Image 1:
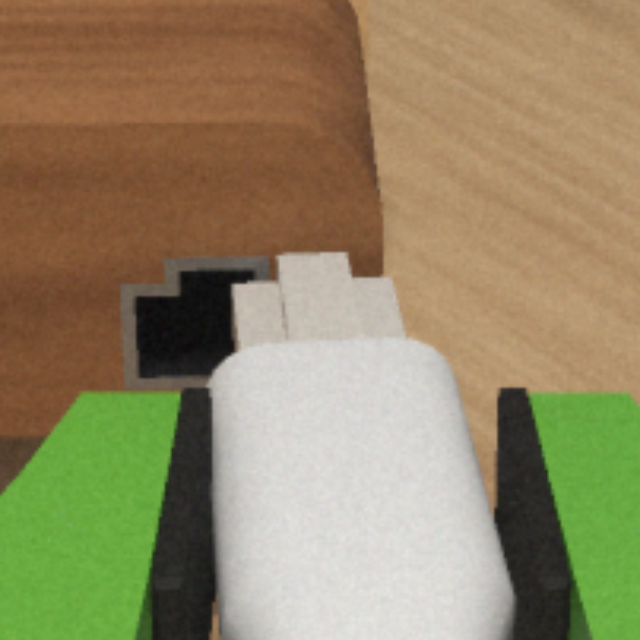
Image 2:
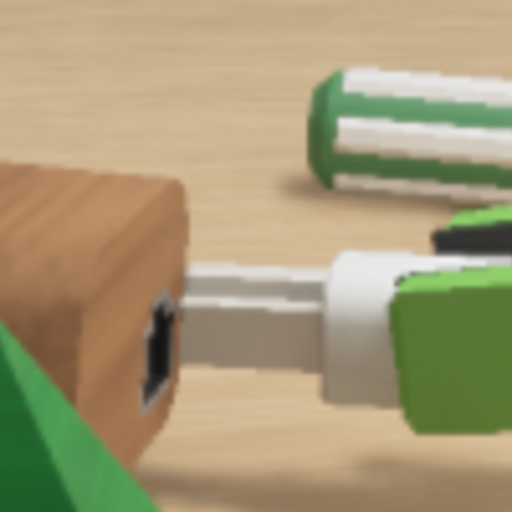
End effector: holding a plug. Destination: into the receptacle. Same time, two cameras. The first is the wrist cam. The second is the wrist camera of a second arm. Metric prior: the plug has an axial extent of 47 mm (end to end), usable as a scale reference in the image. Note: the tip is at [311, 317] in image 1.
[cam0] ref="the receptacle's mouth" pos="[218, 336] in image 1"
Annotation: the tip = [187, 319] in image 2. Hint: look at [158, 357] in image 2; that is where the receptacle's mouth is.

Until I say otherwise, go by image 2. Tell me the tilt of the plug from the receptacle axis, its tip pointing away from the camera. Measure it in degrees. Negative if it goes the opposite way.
-2

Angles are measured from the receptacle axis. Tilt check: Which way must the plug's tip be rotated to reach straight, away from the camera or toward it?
The tip must be rotated 2° away from the camera.

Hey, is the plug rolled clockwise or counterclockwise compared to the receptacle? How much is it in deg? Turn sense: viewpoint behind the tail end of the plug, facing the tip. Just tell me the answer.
counterclockwise, 1°

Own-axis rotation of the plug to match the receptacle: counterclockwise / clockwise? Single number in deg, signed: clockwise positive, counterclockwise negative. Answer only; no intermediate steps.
1

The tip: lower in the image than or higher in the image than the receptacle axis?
higher

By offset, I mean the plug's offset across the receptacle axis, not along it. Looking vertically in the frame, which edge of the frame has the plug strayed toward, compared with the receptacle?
The top edge

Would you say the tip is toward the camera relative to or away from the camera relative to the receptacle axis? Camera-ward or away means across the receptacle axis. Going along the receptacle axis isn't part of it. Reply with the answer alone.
away

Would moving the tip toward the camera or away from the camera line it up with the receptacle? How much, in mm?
toward, 6.0 mm

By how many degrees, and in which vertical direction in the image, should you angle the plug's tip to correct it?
3° up

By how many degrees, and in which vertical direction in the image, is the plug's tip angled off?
3° down
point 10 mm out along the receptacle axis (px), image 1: [218, 411]
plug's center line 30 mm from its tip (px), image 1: [352, 553]
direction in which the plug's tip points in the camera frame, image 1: [-0.09, -0.50, 0.86]
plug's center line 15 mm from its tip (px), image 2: [329, 327]
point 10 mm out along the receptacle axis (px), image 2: [253, 368]
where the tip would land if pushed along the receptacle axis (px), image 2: [174, 318]
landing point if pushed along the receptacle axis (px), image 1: [311, 307]

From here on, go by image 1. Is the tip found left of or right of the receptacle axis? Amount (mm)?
right, 6.9 mm

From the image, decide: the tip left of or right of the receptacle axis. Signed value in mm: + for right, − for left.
6.9

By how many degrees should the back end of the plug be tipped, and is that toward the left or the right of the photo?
3°, toward the left.
